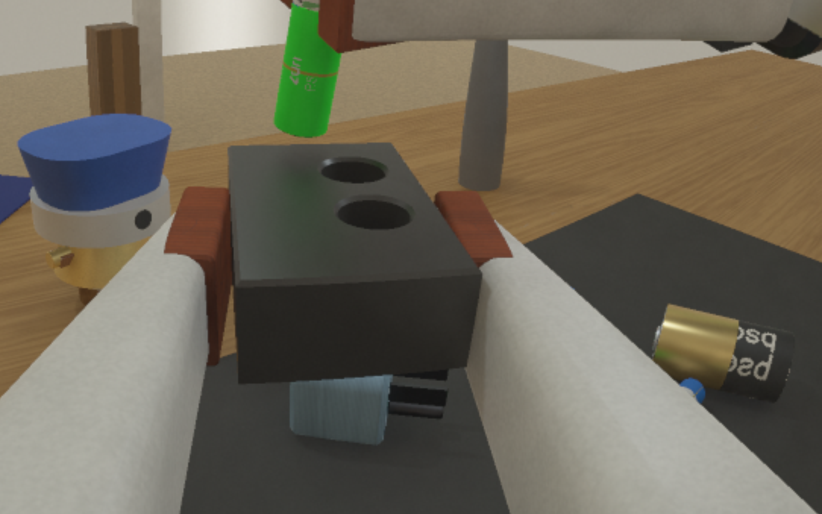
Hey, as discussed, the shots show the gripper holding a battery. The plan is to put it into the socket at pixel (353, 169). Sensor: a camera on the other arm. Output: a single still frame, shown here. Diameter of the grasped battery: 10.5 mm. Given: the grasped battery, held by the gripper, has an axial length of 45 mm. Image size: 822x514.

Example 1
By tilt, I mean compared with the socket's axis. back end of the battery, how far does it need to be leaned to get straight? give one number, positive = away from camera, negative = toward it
+4°

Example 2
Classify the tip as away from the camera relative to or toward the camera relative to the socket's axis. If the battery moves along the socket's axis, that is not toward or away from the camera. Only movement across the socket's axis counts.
Away

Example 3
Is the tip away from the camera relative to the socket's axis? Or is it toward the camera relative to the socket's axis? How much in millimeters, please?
Away, 10.9 mm

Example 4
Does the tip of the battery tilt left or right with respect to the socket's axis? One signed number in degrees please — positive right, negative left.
-8

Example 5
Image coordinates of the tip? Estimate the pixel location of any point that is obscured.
(300, 127)

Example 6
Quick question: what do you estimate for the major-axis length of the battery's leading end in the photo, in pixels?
52 px

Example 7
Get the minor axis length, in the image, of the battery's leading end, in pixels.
20 px

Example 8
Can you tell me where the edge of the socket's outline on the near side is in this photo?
(354, 181)

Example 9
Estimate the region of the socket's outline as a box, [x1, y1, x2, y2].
[321, 157, 385, 181]

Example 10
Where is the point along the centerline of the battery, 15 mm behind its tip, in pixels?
(312, 53)

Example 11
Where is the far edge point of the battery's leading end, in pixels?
(301, 117)

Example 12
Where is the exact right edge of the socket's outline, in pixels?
(385, 170)

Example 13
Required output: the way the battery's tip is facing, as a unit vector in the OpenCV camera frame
[-0.16, 0.91, 0.39]

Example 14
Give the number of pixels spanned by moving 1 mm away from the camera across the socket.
2.1

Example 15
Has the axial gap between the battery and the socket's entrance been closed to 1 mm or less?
No

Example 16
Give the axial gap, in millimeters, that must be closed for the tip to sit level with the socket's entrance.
4.0 mm

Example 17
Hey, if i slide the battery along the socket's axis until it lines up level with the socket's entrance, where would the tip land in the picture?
(299, 146)
